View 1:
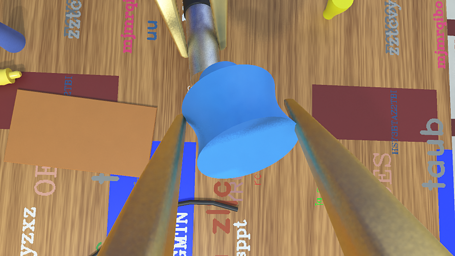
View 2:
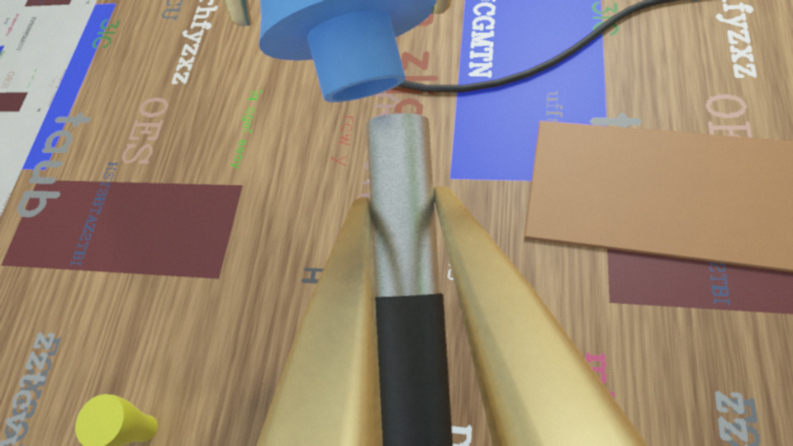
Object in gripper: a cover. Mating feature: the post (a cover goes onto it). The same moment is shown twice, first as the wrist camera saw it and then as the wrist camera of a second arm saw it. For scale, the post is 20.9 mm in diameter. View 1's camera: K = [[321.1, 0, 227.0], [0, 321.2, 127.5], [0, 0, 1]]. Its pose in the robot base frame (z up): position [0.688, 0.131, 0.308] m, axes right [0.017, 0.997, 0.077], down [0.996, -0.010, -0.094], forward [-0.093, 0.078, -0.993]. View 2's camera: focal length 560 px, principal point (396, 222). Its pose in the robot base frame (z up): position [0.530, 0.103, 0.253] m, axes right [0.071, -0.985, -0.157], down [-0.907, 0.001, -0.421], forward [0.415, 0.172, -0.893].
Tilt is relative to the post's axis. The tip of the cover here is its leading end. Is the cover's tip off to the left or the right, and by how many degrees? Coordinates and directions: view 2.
The right, 11.8°
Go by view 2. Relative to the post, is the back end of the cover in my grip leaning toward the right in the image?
No
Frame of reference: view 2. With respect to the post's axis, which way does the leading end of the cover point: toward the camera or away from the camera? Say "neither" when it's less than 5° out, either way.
away
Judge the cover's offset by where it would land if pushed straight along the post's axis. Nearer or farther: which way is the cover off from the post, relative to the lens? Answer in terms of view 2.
Nearer
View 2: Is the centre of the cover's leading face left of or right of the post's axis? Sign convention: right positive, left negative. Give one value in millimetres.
-9.8
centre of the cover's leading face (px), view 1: (219, 77)
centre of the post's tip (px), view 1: (206, 80)
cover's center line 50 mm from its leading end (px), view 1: (246, 144)
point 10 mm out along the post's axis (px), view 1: (207, 93)
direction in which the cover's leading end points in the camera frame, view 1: [-0.29, -0.79, 0.54]
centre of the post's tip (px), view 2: (397, 122)
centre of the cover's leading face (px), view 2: (365, 89)
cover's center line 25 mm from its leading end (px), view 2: (344, 10)
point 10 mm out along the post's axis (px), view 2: (395, 93)
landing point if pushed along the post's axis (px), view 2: (366, 113)
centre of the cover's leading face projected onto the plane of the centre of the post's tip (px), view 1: (218, 67)
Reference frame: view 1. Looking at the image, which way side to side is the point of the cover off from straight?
Left
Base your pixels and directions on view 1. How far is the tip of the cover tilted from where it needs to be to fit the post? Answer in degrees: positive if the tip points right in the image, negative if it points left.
-10.9°
